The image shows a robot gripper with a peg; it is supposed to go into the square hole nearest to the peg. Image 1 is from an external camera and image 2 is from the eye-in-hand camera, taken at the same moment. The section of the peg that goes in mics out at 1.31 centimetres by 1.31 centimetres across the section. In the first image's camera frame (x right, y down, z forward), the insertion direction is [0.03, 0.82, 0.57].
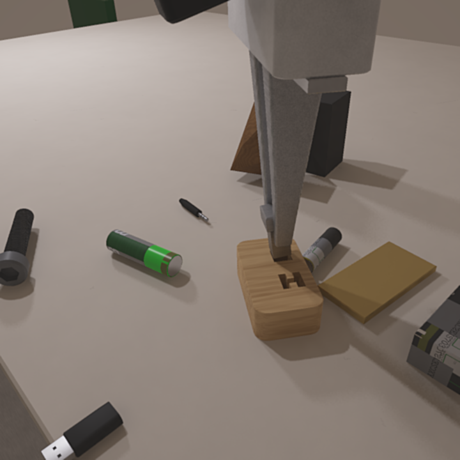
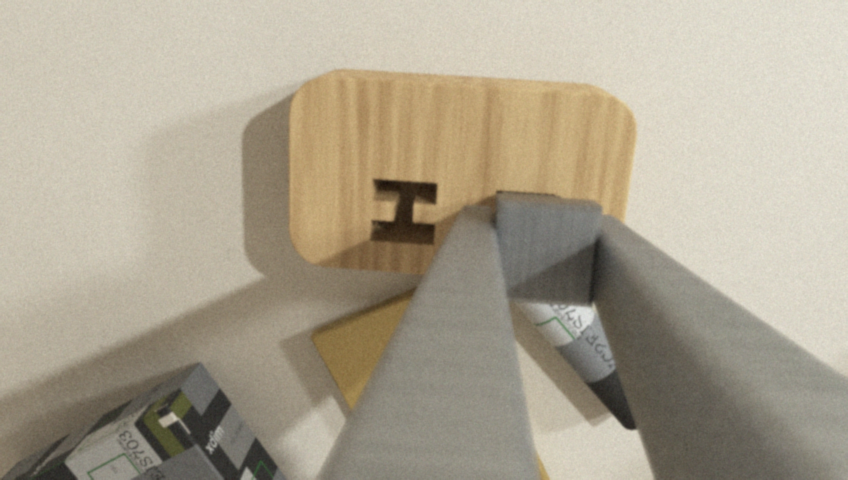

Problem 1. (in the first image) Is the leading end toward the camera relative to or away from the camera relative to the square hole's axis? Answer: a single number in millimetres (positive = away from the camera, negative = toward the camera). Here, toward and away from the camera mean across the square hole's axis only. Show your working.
The first image: leading end at (280, 251), square hole at (281, 255)
The second image: leading end at (528, 222), square hole at (523, 220)
Let g be the gap along the axis, d the offset away from the first image's camera, and s the offset to the right in the first image
s ≈ -0.7 mm
In the first image it looks 2.9 mm out along the axis: 0.79 g + 0.61 d = 2.9
In the second image it looks 1.1 mm across the axis (right is positive): 0.82 d - 0.58 s = 1.1
Solving: g = 3.0 mm, d = 0.8 mm
Answer: 0.8
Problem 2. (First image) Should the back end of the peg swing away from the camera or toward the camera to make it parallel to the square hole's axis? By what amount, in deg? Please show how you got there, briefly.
Leading end at (280, 251)
10 mm back along its center line: (279, 240)
If it were straight, that would be at (280, 239)
The difference has a component of 0.3 px toward the camera
At about 0.84 px/mm, that's 0.3 / 0.84 = 0.4 mm
Its back end leans asin(0.4 / 10) = 2° that way, so its leading end points away from the camera
Answer: 2 deg away
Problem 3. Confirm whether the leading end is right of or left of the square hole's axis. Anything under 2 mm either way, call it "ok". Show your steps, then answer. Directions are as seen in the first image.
Leading end at (280, 251), square hole at (281, 255)
Gap along the axis ≈ 3.0 mm
Pushed straight in, it lands at (280, 254)
Its miss has a component of 1.0 px left
Scale that way ≈ 1.41 px/mm
Offset = 1.0 / 1.41 = 0.7 mm
Answer: ok
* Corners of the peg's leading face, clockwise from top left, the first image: (269, 247), (286, 243), (291, 254), (273, 258)
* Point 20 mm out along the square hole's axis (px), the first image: (282, 232)
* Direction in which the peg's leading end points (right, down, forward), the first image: [0.15, 0.80, 0.57]
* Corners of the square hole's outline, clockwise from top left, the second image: (496, 190), (555, 194), (549, 250), (491, 246)
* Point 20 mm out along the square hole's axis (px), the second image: (529, 247)
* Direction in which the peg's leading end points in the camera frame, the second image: [0.05, -0.18, 0.98]
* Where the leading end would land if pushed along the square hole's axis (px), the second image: (527, 219)
